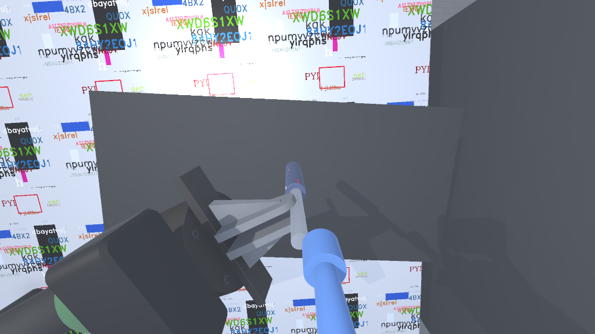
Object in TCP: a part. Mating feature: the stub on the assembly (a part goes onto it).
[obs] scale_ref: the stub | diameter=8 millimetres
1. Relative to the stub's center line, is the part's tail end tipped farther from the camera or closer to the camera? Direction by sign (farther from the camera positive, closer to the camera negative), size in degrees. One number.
3

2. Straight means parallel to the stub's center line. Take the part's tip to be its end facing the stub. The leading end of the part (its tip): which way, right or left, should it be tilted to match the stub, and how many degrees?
Left, 2°

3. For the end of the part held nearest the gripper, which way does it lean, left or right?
left
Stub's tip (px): [299, 241]
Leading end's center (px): [320, 244]
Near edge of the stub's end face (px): [298, 233]
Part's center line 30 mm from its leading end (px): [330, 301]
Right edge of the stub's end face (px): [308, 240]
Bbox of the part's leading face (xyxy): [301, 228, 338, 259]
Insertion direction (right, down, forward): [-0.04, -0.22, 0.97]
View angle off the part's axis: 34 degrees
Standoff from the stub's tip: 3.3 mm
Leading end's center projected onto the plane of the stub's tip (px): [319, 240]
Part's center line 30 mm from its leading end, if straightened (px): [332, 297]
